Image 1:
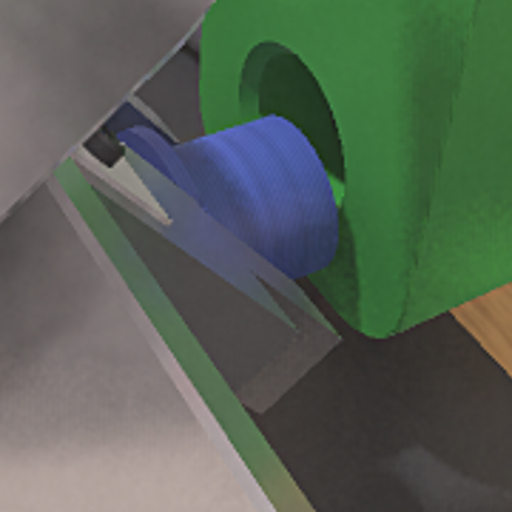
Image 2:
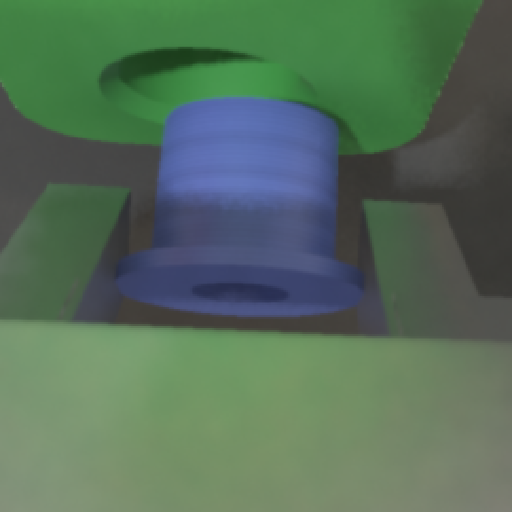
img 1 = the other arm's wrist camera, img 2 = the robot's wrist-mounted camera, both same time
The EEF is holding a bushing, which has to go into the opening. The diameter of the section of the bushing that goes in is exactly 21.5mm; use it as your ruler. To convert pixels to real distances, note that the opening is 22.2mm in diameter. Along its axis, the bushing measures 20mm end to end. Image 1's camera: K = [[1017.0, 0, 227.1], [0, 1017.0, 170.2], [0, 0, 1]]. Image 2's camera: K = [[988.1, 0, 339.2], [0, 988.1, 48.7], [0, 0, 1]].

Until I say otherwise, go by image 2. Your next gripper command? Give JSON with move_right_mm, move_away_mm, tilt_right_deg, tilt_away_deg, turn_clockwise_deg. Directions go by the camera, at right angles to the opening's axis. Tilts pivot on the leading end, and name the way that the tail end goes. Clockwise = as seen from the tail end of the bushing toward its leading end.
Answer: {"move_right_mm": -5.7, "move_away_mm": -4.7, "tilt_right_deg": 0, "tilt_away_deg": 0, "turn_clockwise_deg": 0}
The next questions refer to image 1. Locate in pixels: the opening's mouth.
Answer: [288, 136]
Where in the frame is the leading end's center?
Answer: [291, 193]
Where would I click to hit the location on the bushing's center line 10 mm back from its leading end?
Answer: [226, 216]
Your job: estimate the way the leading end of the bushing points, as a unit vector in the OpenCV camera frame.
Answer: [0.87, -0.29, 0.40]
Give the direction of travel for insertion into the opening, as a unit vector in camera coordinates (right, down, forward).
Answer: [0.87, -0.29, 0.40]
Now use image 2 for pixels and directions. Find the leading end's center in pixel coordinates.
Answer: [252, 129]
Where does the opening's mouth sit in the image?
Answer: [208, 93]
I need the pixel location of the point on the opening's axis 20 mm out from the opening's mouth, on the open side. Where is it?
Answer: [193, 258]
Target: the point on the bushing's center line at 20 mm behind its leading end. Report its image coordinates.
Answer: [240, 291]
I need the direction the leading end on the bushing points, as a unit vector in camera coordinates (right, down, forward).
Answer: [0.03, -0.90, 0.42]
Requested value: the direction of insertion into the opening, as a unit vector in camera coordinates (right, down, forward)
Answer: [0.03, -0.90, 0.42]
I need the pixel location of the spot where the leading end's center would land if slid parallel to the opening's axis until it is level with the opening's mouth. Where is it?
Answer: [253, 111]
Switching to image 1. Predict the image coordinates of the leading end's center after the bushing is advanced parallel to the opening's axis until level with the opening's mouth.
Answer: [307, 187]
